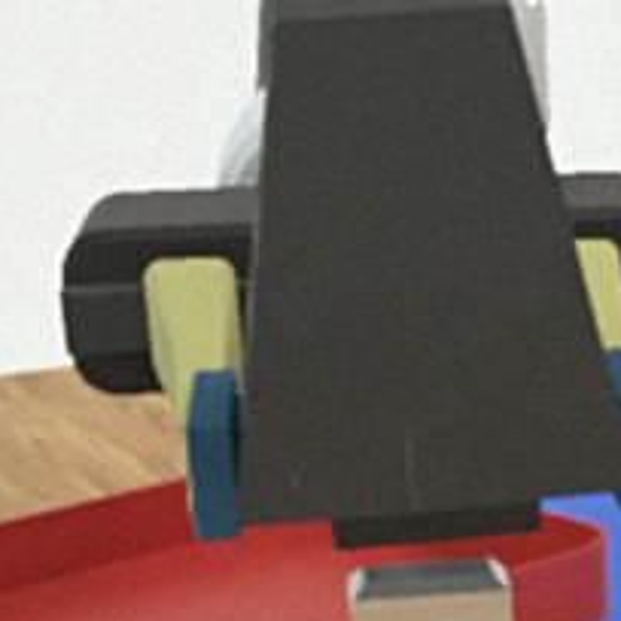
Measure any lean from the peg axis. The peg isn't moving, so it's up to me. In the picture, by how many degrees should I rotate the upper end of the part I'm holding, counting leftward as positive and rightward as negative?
-2°

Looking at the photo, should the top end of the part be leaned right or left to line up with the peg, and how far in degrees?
Right, 2°

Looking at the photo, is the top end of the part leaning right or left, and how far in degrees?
Left, 2°

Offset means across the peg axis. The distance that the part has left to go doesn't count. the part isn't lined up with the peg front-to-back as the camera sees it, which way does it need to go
forward, toward the camera

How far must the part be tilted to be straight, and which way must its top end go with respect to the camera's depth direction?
6 degrees, top end away from the camera

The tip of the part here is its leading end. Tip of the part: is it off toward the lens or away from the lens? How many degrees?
Away from the lens, 6°

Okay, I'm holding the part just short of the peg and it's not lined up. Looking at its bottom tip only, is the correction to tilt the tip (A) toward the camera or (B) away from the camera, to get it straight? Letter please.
A

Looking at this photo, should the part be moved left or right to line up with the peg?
It should be moved left.

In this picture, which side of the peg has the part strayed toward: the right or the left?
It has strayed toward the right.
